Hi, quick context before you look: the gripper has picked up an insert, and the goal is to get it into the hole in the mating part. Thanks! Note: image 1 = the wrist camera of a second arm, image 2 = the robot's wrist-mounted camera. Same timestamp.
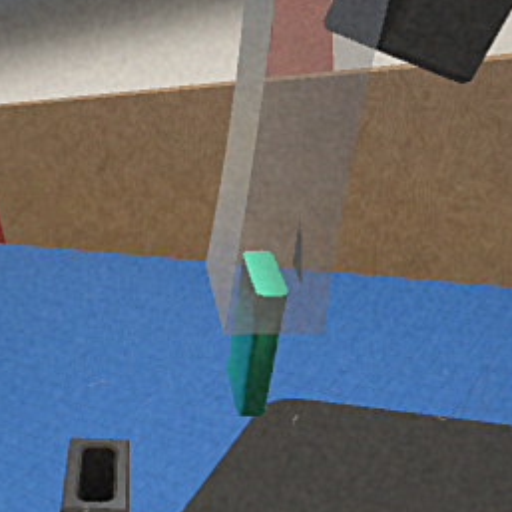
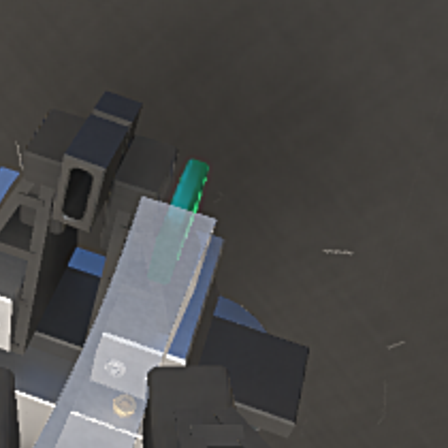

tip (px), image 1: (244, 392)
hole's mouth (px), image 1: (97, 470)
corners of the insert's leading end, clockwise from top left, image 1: (226, 369), (250, 369), (264, 416), (238, 416)
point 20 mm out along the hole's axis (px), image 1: (98, 300)
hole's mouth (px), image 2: (76, 195)
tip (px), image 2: (193, 184)
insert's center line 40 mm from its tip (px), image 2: (106, 405)
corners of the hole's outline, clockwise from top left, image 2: (71, 167), (93, 175), (81, 223), (60, 215)
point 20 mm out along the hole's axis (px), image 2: (32, 271)
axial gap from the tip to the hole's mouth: 3.4 mm
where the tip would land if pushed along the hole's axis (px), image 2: (197, 172)
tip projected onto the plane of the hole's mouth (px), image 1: (241, 416)

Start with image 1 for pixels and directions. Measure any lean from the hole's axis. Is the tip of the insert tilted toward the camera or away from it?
away

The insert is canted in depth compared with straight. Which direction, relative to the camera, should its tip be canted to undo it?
Toward the camera

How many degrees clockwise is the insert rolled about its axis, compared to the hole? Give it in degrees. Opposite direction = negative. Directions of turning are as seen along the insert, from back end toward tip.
-3

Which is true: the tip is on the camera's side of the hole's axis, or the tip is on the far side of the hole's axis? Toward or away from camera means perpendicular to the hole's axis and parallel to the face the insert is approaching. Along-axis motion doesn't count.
far side

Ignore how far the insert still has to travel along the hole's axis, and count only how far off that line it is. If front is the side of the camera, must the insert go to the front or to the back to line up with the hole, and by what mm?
To the front, 13.4 mm.
